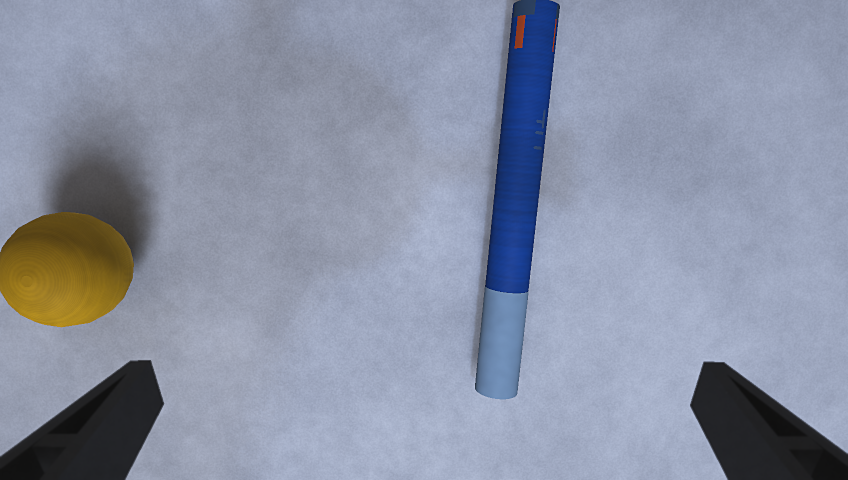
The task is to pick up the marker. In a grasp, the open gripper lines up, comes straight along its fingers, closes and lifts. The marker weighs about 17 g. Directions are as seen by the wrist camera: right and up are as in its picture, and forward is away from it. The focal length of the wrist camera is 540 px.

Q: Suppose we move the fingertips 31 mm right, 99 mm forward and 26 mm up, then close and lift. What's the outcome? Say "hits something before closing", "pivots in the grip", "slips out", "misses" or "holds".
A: holds

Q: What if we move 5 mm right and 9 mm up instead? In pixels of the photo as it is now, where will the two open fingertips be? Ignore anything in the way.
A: (186, 329) and (725, 331)
